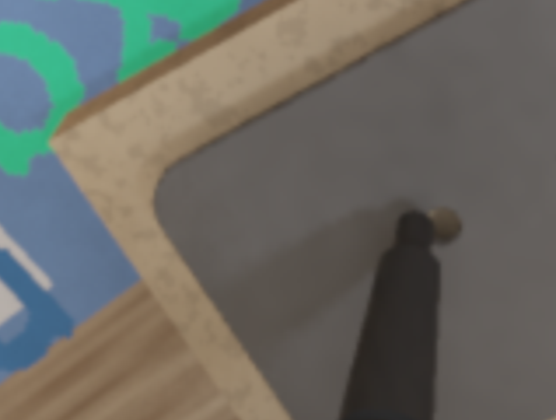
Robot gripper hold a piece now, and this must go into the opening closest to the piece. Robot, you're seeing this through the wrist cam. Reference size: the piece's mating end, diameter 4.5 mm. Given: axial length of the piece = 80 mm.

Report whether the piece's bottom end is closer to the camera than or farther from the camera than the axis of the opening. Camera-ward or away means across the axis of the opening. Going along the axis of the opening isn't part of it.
closer
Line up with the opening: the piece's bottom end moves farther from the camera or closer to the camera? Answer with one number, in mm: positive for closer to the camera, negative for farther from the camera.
-1.8
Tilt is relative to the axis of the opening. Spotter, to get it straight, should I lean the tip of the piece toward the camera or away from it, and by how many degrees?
Away from the camera, 19°
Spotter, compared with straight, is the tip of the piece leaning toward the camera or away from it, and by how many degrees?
Toward the camera, 19°
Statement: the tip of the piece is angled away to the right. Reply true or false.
true
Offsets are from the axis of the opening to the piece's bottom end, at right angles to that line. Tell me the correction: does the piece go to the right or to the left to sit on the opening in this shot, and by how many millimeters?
To the right, 3.1 millimeters
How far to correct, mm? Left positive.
-3.1 mm
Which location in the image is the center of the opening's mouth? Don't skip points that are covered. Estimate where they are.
(441, 226)
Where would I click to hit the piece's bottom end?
(416, 224)
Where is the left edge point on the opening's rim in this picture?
(422, 226)
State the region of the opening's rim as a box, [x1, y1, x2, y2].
[422, 208, 461, 244]
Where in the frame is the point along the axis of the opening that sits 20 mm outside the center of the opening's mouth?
(443, 306)
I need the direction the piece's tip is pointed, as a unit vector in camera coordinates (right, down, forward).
[0.14, -0.58, 0.81]
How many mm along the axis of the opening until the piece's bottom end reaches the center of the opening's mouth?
3.1 mm
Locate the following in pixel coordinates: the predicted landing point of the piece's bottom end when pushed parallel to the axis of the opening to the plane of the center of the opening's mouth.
(416, 212)
